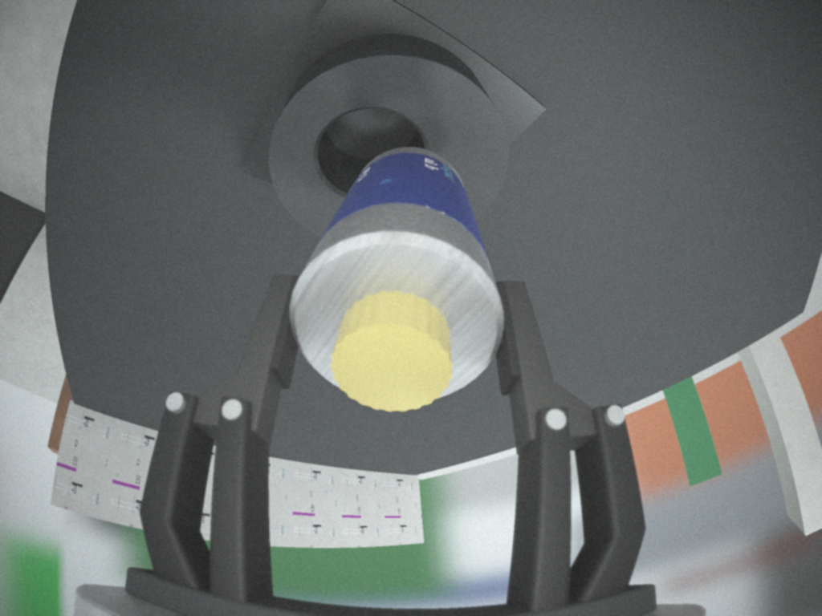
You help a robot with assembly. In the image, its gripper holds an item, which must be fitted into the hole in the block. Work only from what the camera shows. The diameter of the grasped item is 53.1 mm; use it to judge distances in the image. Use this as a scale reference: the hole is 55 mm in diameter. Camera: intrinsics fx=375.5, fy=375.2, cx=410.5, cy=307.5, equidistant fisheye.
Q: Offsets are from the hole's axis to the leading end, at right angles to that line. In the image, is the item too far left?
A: No

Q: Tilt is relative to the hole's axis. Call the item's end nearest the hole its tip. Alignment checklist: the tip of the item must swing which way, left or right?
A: left

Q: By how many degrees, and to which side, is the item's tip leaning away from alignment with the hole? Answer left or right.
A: 6 degrees, right

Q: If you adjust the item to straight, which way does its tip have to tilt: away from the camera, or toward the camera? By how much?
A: Toward the camera, 21 degrees

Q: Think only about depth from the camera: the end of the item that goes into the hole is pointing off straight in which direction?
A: Away from the camera

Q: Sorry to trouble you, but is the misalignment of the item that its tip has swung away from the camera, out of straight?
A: Yes

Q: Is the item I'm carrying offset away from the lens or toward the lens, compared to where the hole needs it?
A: It's offset away from the lens.

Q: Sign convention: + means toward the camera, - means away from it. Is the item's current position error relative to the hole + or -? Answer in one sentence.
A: The error is -.

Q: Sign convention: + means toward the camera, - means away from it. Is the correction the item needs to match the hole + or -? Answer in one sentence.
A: The correction is +.
